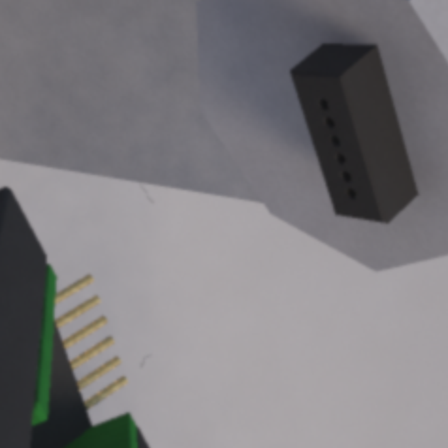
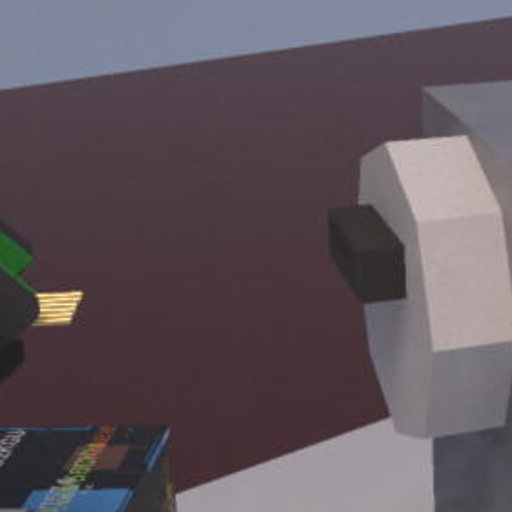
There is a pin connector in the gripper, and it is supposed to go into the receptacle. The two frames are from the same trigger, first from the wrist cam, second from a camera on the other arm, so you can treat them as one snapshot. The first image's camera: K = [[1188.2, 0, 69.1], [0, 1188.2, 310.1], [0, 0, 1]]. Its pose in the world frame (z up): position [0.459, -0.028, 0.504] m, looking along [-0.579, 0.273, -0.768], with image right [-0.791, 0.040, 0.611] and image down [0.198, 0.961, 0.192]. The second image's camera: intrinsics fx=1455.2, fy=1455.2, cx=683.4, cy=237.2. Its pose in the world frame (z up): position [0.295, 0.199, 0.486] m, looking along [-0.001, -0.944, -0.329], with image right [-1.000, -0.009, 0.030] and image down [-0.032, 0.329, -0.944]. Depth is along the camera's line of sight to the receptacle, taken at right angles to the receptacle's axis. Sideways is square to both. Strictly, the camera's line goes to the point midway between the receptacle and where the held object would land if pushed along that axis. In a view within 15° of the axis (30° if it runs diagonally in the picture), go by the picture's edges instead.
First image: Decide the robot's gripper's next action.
Swing the pin connector's rear end 7° toward the bottom of the picture and 6° further from the camera, pivoting on its leading end. Twist it 5° clockwise, as seen from its rear end. Move the pin connector 1.8 mm toward the bottom of the picture and 2.6 mm nearer to the camera. Then push it straight in.
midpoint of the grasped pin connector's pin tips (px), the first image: (108, 329)
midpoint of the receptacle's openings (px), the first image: (337, 150)
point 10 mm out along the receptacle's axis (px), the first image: (285, 195)
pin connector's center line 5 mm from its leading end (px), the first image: (74, 351)
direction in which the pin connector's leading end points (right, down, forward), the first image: [0.74, -0.45, 0.49]
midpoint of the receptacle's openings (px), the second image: (342, 254)
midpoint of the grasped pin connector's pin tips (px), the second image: (76, 307)
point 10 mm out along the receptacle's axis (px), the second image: (275, 262)
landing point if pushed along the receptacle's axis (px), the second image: (344, 274)
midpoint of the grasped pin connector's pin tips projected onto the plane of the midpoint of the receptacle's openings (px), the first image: (317, 147)
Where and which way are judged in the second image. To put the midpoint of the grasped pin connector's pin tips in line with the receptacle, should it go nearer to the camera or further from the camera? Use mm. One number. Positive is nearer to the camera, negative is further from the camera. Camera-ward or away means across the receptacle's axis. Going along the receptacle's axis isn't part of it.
+1.1
